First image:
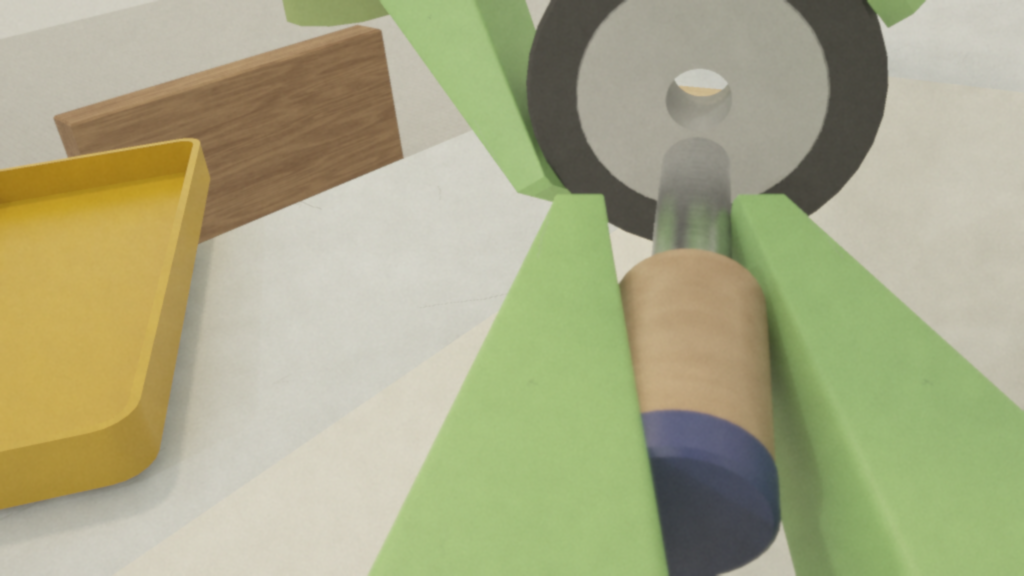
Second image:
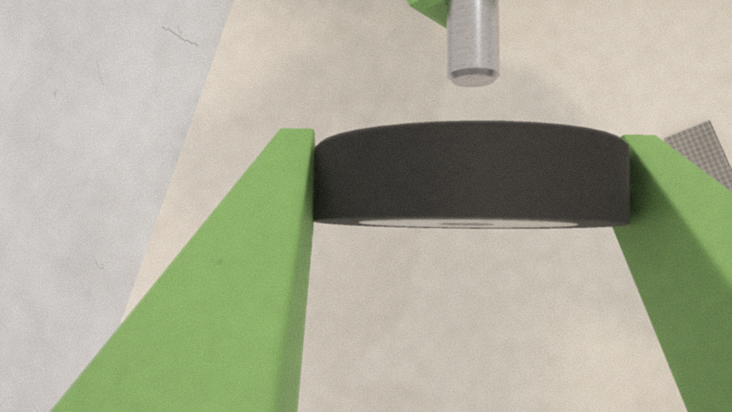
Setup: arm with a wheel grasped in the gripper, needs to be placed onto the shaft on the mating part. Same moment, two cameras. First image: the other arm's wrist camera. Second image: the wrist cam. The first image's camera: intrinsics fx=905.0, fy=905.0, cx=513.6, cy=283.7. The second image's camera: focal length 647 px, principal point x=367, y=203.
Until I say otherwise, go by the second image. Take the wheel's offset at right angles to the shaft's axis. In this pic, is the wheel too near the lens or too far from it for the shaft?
Too near
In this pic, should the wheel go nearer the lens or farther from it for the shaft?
Farther
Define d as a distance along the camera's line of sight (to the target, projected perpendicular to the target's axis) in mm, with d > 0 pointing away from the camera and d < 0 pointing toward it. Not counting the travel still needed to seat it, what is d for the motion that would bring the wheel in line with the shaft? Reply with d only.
3.2
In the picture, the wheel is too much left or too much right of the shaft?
Too much left
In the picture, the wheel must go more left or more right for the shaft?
More right
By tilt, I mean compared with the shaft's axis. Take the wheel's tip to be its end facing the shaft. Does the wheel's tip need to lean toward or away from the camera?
It needs to lean away from the camera.
